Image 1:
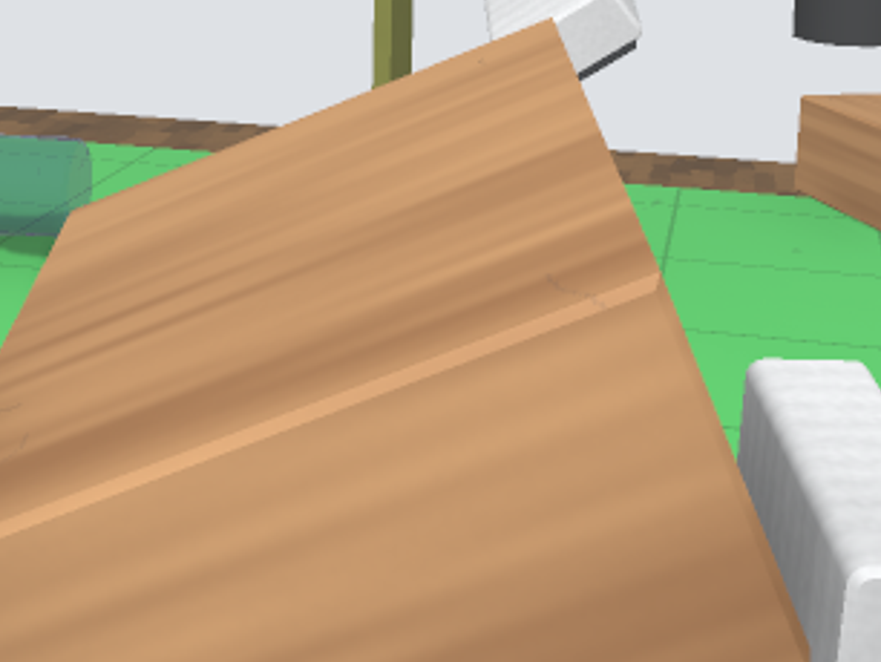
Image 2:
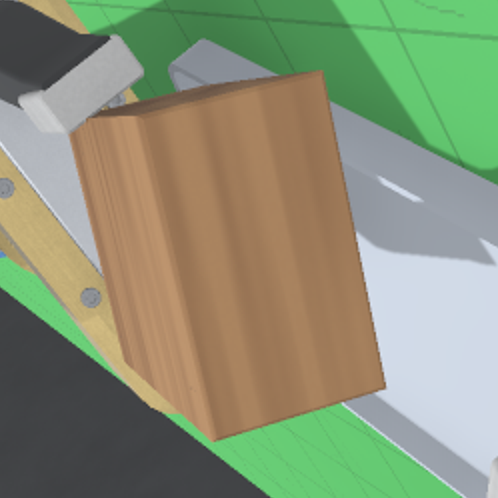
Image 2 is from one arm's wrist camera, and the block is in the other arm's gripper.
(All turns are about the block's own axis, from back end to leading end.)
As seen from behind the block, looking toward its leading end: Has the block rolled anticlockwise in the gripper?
Yes
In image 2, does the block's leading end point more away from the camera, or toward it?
Toward
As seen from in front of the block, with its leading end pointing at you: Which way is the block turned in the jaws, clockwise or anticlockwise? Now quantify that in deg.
Clockwise, 24°
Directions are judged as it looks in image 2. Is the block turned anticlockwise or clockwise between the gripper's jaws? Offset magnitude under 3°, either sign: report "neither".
Clockwise
